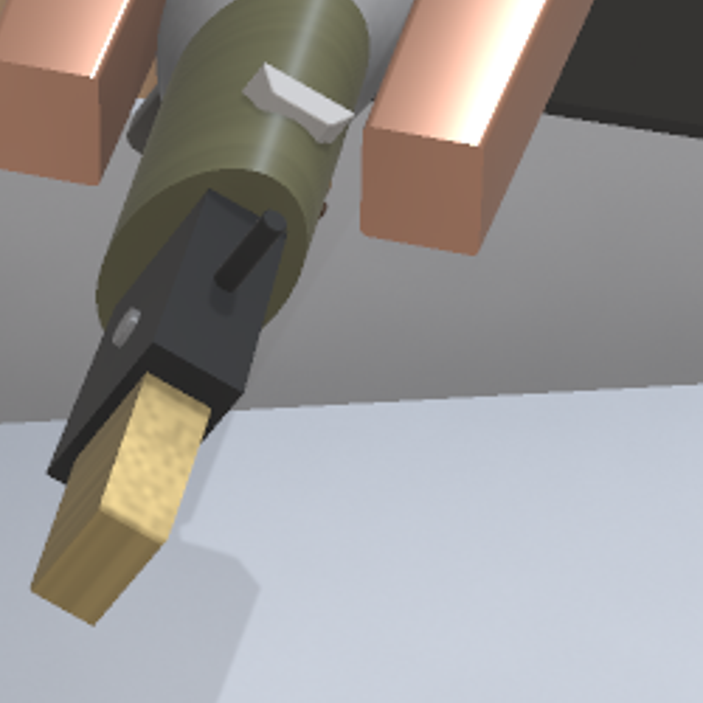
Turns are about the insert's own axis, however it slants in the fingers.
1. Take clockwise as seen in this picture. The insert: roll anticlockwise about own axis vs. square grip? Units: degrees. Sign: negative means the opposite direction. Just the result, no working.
-28.5

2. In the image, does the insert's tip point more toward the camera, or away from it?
Toward

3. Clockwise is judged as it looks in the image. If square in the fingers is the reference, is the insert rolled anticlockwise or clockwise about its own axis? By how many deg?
28.5° clockwise

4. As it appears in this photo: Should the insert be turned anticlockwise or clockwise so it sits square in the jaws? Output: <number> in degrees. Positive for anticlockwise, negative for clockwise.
28.5

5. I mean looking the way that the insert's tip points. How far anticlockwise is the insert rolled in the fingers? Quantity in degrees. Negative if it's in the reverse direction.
28.5
